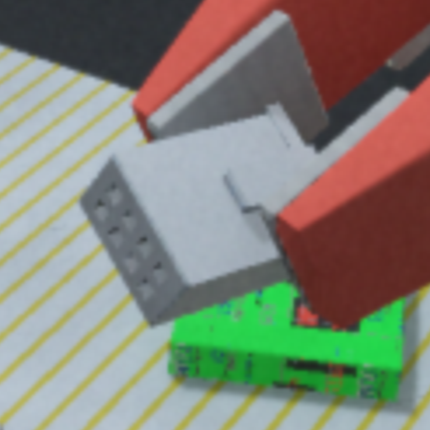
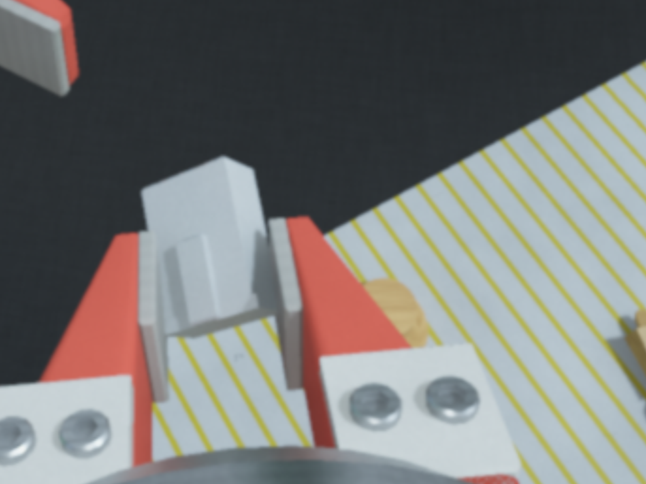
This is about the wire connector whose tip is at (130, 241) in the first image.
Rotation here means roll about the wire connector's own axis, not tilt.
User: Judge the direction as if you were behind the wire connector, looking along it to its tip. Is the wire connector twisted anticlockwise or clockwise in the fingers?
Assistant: anticlockwise
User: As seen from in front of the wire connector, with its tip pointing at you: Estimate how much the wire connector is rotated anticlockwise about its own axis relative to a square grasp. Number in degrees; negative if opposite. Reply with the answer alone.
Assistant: -31
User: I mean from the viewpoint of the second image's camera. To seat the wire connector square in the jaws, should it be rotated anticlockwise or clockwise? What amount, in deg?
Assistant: 31 degrees clockwise
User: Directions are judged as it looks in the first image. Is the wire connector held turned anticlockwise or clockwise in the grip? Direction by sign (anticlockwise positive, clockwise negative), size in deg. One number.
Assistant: -31
